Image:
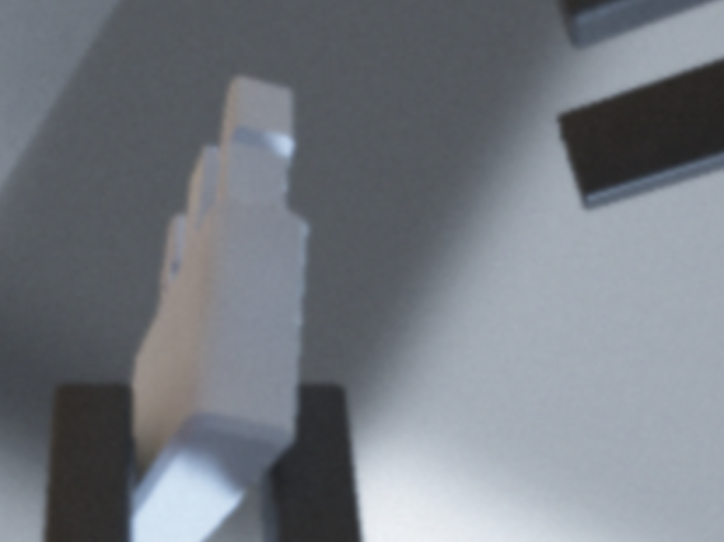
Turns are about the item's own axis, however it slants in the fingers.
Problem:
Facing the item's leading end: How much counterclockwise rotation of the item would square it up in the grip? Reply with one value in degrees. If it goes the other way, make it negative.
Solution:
-13
